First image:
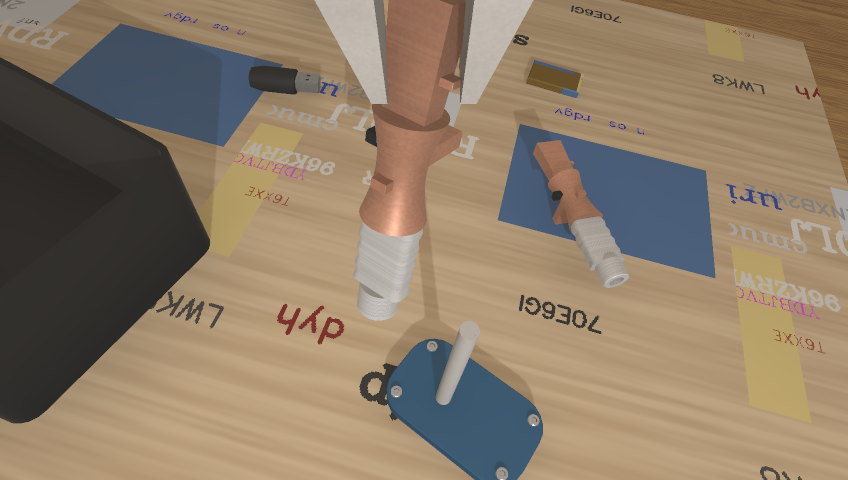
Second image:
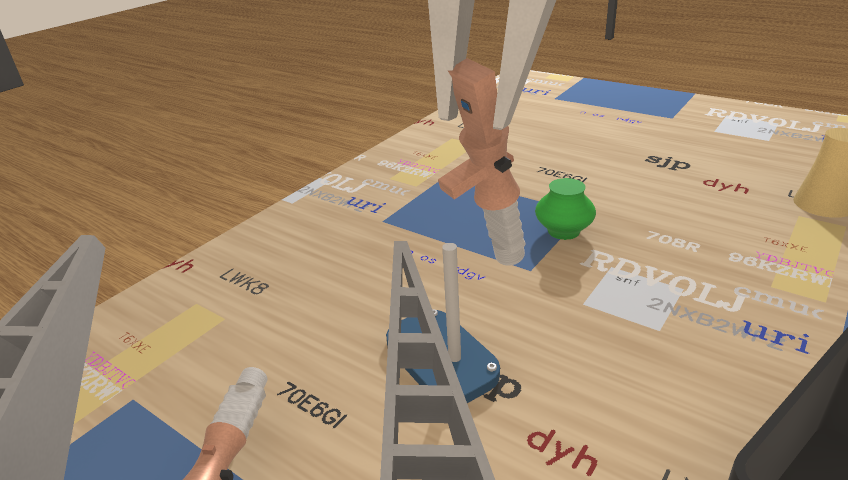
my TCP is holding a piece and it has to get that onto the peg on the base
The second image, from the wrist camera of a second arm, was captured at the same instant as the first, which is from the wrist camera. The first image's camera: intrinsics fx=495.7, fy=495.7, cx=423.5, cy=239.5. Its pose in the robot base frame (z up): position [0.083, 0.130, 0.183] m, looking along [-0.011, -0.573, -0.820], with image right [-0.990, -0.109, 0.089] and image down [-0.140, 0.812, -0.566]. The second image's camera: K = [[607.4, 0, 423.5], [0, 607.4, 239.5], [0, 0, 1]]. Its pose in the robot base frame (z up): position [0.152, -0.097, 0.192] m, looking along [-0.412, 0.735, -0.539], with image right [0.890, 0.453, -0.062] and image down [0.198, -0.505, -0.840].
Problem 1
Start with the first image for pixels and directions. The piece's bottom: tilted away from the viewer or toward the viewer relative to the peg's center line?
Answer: Toward

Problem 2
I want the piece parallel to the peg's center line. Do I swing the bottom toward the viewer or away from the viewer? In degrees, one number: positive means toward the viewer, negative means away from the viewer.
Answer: -16.3

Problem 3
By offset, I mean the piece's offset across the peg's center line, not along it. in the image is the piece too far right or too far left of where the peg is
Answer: too far left

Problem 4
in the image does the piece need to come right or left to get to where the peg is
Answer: right

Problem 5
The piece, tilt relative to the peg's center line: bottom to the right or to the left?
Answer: Left

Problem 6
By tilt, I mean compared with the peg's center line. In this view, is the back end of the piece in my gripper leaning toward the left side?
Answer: No
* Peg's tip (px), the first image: [469, 330]
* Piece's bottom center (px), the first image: [377, 305]
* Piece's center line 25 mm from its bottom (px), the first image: [390, 230]
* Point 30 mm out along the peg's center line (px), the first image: [493, 271]
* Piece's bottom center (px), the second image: [510, 254]
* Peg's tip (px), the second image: [449, 246]
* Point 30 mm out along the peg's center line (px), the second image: [446, 175]
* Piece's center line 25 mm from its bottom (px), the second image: [499, 204]
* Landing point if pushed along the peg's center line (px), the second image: [509, 262]
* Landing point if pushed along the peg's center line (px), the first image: [377, 311]

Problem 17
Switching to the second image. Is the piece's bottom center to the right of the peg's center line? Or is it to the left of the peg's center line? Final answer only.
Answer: Right

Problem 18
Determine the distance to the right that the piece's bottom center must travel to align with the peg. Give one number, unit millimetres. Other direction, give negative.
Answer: -22.0
